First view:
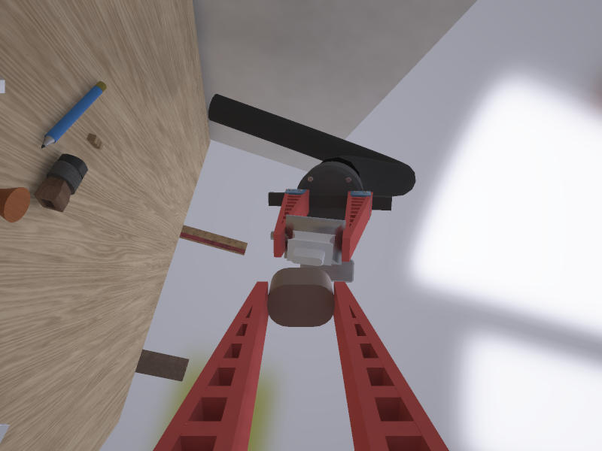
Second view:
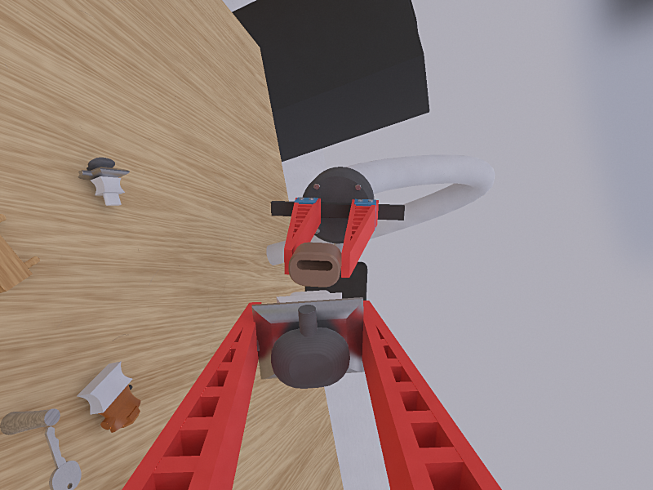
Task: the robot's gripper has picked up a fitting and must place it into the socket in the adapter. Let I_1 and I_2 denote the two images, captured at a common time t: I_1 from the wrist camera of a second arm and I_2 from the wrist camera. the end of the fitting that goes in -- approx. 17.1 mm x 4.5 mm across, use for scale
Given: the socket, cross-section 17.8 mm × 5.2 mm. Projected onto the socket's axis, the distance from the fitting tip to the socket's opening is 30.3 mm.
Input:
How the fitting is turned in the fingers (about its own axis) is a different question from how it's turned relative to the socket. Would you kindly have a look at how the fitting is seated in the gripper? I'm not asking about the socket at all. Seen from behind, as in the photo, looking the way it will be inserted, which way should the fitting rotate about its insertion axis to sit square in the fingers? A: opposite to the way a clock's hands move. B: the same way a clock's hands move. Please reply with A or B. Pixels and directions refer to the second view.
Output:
B
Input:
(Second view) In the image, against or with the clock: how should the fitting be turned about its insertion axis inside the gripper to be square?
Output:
with the clock
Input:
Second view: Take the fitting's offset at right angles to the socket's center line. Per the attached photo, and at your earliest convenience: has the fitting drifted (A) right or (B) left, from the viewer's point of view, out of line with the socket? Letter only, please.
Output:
A
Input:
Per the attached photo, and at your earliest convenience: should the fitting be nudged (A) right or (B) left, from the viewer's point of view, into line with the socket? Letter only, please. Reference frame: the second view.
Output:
B
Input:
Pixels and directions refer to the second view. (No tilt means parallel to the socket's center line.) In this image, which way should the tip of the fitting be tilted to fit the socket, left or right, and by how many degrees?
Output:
Right, 9 degrees
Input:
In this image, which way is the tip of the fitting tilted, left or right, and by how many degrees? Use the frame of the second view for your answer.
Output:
Left, 9 degrees
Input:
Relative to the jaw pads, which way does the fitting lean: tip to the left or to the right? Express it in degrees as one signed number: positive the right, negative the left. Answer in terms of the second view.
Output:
0
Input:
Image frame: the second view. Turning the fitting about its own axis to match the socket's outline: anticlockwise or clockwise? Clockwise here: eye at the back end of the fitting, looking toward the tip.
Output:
clockwise
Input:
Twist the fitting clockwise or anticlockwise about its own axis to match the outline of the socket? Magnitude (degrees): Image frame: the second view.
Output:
3° clockwise
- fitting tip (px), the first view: (306, 260)
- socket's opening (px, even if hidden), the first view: (302, 292)
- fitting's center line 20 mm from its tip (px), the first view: (311, 247)
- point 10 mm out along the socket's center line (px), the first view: (302, 281)
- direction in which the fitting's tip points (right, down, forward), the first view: [-0.16, 0.30, -0.94]
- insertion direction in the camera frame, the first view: [0.00, 0.30, -0.95]
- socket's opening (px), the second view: (314, 265)
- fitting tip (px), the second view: (310, 295)
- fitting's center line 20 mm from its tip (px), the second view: (310, 320)
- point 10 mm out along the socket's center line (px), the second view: (311, 273)
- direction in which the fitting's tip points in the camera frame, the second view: [-0.05, -0.32, 0.94]
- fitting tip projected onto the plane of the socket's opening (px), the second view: (319, 268)
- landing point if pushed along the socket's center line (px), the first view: (307, 289)
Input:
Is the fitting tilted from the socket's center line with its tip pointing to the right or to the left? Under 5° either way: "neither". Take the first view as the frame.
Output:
left
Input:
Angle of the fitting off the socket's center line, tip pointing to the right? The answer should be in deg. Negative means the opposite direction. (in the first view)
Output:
-9
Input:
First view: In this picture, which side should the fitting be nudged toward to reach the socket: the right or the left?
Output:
It should be nudged toward the left.
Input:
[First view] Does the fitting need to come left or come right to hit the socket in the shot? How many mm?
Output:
Left, 2.4 mm
